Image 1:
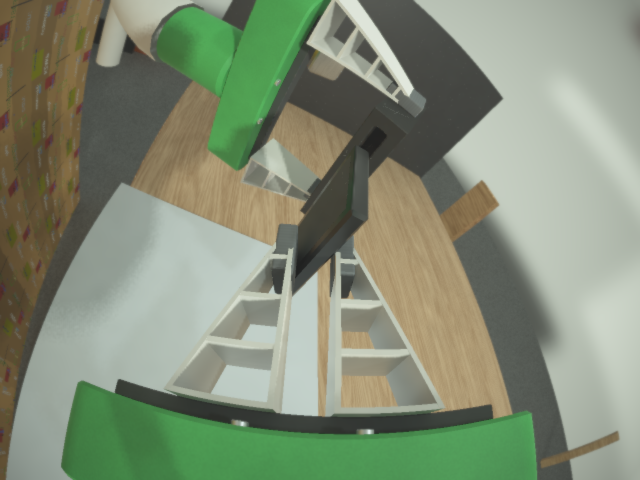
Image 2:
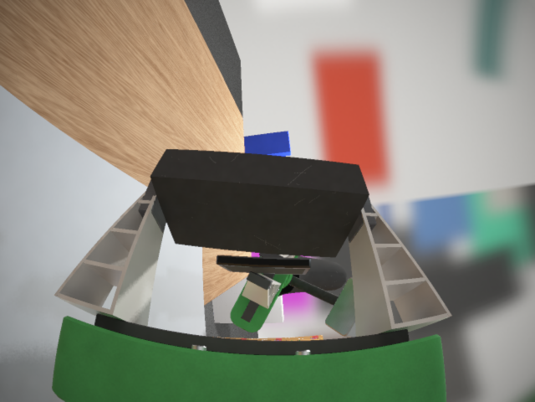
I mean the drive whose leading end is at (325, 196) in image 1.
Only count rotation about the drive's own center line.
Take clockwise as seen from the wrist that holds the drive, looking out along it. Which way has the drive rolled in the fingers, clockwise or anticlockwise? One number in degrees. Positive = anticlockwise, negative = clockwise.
-24.8
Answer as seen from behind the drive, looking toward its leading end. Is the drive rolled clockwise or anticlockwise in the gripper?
clockwise
